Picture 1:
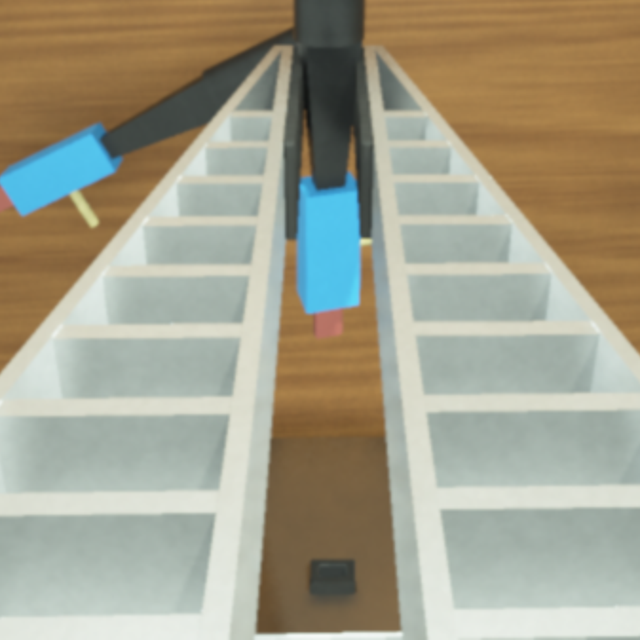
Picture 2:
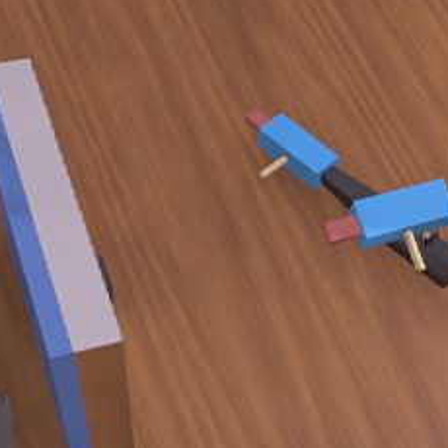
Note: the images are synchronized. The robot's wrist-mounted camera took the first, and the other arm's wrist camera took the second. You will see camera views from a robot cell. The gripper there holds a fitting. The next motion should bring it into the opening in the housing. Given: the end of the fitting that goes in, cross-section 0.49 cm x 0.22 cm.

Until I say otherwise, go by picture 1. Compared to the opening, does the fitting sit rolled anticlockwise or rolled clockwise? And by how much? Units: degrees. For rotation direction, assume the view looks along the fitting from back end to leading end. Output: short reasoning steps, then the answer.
Across its leading end, its midline runs from (314, 335) to (341, 330)
Matched to the opening, that would run from (313, 333) to (341, 333)
So it's rolled about 16° anticlockwise
=> Anticlockwise, 16 degrees

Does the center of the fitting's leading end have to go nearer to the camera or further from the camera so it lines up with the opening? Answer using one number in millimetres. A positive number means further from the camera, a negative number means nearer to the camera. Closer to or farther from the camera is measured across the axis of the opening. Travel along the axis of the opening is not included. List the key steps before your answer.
Picture 1: leading end at (327, 333), opening at (332, 570)
Picture 2: leading end at (326, 234), opening at (108, 278)
Let g be the gap along the axis, d the offset away from picture 1's camera, and s the offset to the right in picture 1
s ≈ -1.0 mm
In picture 1 it looks 35.3 mm out along the axis: 0.67 g + 0.74 d = 35.3
In picture 2 it looks 48.6 mm out along the axis: 0.99 g - 0.08 d + 0.06 s = 48.6
Solving: g = 49.4 mm, d = 3.0 mm
=> -3.0

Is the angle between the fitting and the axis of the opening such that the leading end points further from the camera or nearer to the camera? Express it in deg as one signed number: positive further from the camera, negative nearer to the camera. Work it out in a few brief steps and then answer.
Leading end at (327, 333)
50 mm back along its center line: (329, 61)
If it were straight, that would be at (328, 54)
The difference has a component of 5.9 px nearer to the camera
At about 1.82 px/mm, that's 5.9 / 1.82 = 3.2 mm
Its back end leans asin(3.2 / 50) = 4° that way, so its leading end points further from the camera
=> 4

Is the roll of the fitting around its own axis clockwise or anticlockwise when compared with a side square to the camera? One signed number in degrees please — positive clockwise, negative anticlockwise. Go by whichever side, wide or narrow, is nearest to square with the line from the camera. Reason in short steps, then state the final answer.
Across its leading end, its midline runs from (314, 335) to (341, 330)
Square to the camera, that would run from (313, 333) to (341, 333)
So it's rolled about 16° anticlockwise
=> -16

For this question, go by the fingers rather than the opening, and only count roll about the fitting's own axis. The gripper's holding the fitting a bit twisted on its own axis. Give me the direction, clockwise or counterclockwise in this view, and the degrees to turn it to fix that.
Clockwise, 16°

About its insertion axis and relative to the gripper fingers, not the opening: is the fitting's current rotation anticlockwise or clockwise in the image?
anticlockwise
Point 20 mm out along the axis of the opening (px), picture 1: (333, 483)
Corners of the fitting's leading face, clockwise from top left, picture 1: (312, 331), (339, 326), (343, 334), (315, 339)
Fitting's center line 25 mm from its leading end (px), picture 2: (430, 206)
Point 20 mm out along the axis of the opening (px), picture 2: (201, 257)
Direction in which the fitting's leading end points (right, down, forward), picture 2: [-0.94, 0.28, -0.19]
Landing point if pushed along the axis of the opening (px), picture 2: (108, 283)
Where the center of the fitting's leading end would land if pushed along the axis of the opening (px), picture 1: (327, 557)
